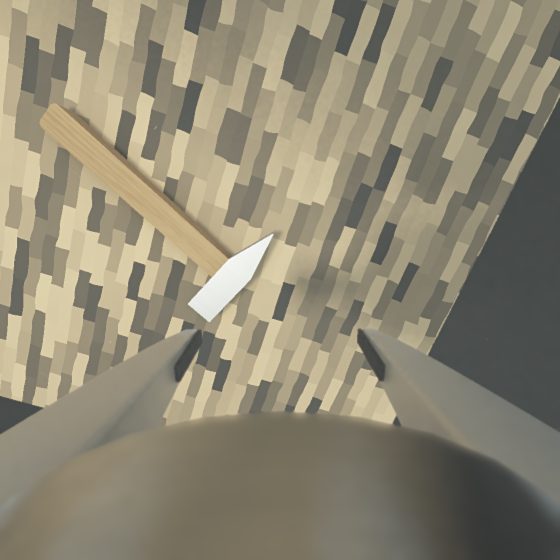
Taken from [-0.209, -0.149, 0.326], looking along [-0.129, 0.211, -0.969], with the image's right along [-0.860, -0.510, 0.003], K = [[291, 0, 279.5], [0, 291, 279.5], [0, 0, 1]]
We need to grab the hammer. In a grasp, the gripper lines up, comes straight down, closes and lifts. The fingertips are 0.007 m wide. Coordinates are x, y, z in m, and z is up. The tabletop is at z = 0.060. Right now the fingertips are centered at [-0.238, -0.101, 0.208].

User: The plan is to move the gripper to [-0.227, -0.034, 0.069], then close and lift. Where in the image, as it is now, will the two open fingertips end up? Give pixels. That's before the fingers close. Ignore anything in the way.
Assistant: [197, 323] and [269, 323]

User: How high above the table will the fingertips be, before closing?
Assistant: 0.009 m

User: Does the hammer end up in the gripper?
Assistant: No

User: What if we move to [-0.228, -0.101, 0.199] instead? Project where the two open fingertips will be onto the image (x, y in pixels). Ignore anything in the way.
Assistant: [188, 317] and [334, 317]

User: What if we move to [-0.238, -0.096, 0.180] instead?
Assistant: [211, 321] and [337, 320]

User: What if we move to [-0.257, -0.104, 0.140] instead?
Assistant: [255, 301] and [356, 301]

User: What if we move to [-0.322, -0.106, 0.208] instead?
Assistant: [366, 411] and [510, 411]
